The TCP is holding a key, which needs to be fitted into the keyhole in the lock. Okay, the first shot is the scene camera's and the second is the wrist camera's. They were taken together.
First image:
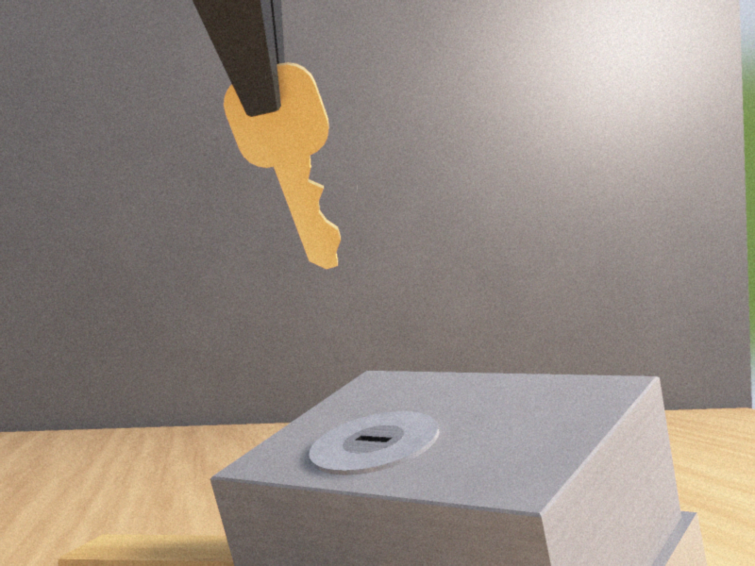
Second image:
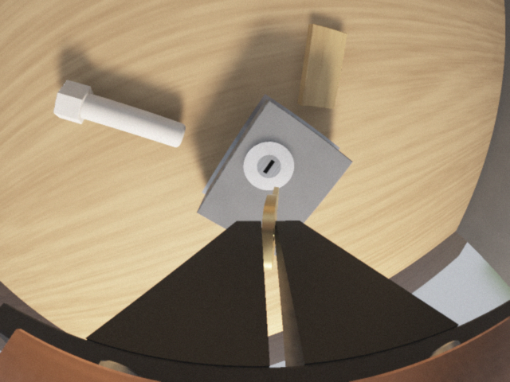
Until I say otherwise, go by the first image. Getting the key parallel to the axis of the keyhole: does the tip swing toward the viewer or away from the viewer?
Toward
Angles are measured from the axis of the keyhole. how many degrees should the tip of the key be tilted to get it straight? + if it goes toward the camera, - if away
+7°
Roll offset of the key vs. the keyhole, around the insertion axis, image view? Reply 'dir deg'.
ccw 33
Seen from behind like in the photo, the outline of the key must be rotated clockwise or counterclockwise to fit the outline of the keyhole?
clockwise
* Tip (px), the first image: (332, 265)
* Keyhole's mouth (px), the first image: (373, 439)
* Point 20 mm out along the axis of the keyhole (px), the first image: (354, 358)
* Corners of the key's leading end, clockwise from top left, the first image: (326, 266), (337, 262), (337, 265), (326, 269)
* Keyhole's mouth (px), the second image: (268, 166)
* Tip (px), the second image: (276, 194)
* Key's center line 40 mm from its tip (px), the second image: (268, 238)
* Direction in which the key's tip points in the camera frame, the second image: [0.14, -0.29, 0.95]
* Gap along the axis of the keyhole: 42 mm
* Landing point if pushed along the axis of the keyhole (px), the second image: (270, 166)
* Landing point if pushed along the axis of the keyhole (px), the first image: (373, 437)
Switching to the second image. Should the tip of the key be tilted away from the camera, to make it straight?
No
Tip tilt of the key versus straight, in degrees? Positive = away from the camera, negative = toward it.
+7°
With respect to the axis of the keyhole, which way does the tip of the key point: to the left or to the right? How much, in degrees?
Right, 7°
